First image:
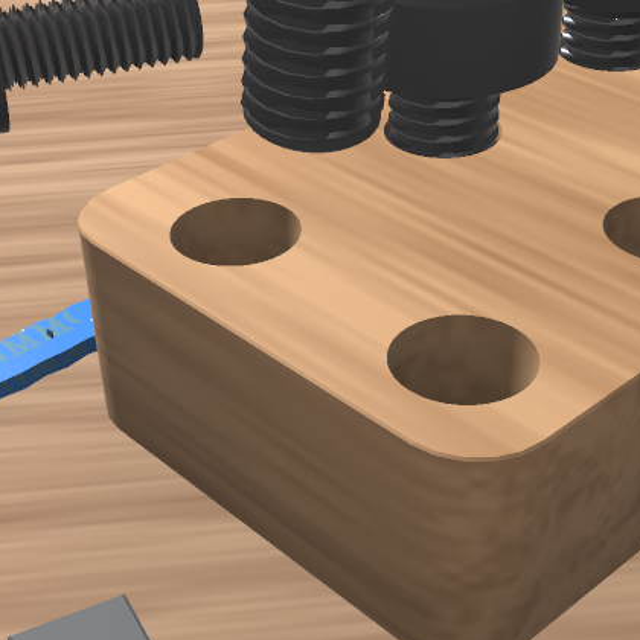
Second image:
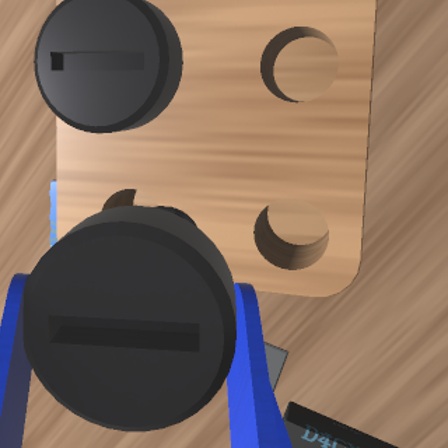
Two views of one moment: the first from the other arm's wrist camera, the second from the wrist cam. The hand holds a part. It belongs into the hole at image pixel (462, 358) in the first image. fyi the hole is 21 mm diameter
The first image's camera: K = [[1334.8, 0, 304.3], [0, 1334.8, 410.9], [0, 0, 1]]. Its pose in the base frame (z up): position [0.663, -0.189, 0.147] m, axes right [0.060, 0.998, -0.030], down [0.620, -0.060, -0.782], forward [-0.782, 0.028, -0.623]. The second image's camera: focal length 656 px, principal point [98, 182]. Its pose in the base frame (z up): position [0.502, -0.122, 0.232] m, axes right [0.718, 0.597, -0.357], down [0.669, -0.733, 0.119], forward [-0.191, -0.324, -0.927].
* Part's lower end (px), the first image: [311, 114]
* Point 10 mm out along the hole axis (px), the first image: [466, 297]
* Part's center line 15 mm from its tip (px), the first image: [318, 17]
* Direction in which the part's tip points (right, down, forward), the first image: [-0.06, 0.69, 0.72]
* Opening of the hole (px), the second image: [290, 234]
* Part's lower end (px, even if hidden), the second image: [165, 241]
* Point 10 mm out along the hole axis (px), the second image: [287, 241]
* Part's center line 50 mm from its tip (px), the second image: [137, 301]
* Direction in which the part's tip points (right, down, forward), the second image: [0.21, -0.15, 0.97]
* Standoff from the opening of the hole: 26 mm
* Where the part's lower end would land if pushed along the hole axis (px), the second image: [187, 223]
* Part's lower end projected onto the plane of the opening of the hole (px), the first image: [316, 271]
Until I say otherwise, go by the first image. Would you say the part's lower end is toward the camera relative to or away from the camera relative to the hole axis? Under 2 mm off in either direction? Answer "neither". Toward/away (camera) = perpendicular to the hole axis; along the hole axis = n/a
Away
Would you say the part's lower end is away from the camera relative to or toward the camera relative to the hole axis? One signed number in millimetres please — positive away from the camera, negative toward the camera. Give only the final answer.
22
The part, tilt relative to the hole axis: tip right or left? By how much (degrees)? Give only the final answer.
Left, 5.4 deg
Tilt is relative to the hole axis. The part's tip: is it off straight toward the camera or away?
Away, by 7.1°.
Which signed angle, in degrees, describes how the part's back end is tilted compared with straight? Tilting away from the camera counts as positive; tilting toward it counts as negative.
-7.1°
